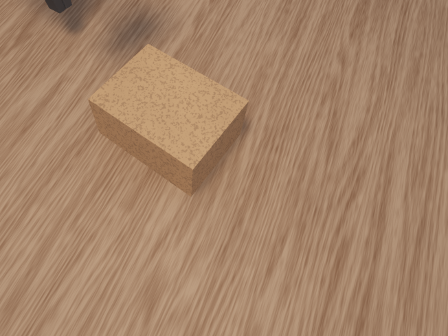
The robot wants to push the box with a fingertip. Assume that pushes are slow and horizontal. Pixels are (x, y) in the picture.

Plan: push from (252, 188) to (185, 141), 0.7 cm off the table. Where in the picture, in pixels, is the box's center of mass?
(168, 117)

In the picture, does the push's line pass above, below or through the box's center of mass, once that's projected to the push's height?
Through it

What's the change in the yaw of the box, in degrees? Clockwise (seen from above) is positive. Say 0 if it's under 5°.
0
